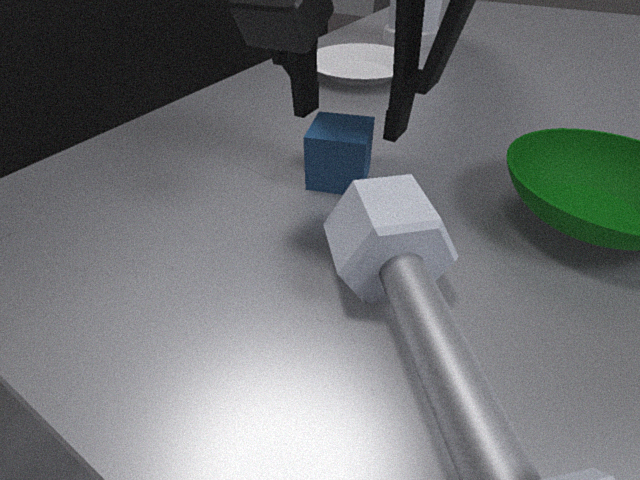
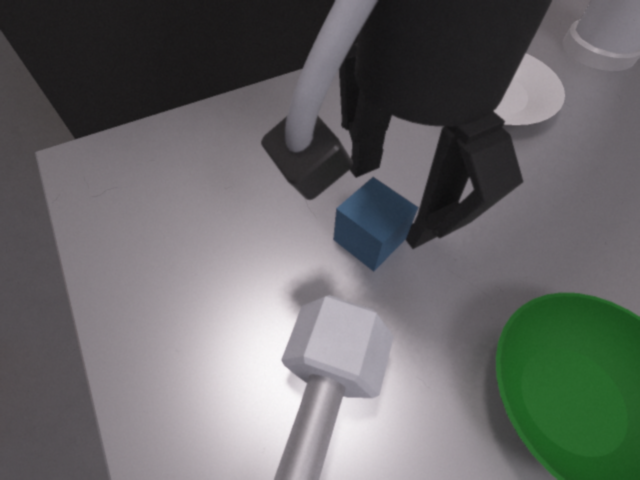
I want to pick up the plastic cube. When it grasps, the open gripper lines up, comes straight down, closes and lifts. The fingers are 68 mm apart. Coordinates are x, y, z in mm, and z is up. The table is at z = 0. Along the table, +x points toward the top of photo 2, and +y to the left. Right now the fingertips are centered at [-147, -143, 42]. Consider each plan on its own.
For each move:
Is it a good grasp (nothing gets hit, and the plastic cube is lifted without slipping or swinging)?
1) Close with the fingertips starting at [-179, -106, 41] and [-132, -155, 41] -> Yes
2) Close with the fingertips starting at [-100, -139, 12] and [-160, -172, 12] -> No
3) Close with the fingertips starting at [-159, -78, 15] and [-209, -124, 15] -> No
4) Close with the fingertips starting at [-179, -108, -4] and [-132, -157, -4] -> No
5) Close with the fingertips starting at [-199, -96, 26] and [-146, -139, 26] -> No
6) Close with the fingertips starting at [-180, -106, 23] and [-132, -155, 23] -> Yes
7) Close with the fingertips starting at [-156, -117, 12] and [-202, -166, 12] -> No
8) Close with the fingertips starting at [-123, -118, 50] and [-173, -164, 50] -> No
